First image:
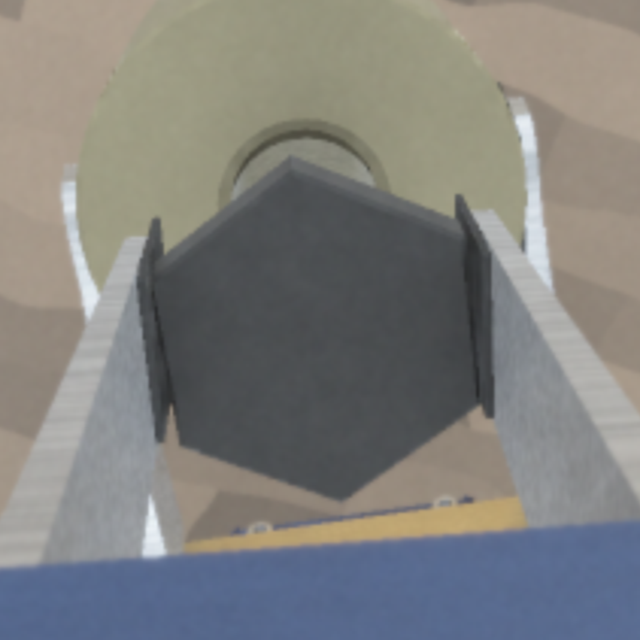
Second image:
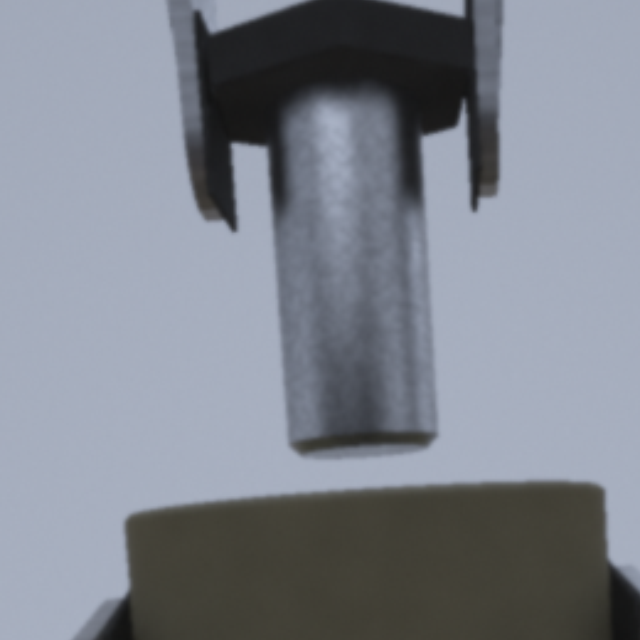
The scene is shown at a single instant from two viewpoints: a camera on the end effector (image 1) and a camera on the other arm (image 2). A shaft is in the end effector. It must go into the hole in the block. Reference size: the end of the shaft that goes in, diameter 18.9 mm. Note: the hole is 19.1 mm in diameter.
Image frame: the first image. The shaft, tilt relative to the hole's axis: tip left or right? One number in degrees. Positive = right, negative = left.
0

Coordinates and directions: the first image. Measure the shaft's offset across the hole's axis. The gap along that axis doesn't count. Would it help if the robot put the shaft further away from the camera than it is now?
Yes

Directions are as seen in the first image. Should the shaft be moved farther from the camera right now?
Yes

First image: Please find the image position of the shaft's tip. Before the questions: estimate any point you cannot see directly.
(305, 210)

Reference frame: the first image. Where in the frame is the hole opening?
(304, 205)

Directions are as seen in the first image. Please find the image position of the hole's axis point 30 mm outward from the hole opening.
(311, 278)

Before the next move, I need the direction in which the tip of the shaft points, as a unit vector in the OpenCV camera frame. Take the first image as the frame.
[-0.02, -0.39, 0.92]

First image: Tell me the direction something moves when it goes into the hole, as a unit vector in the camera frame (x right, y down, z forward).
[-0.02, -0.39, 0.92]

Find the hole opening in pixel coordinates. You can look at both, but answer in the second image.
(367, 502)

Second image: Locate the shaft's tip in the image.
(364, 452)

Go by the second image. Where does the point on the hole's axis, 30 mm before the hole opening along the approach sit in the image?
(351, 253)

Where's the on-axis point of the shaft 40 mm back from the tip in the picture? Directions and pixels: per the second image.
(342, 117)

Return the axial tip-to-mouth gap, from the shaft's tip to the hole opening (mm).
6 mm

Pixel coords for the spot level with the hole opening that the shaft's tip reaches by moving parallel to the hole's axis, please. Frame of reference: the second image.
(367, 503)

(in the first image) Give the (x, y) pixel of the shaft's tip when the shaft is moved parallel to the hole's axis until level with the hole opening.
(303, 197)
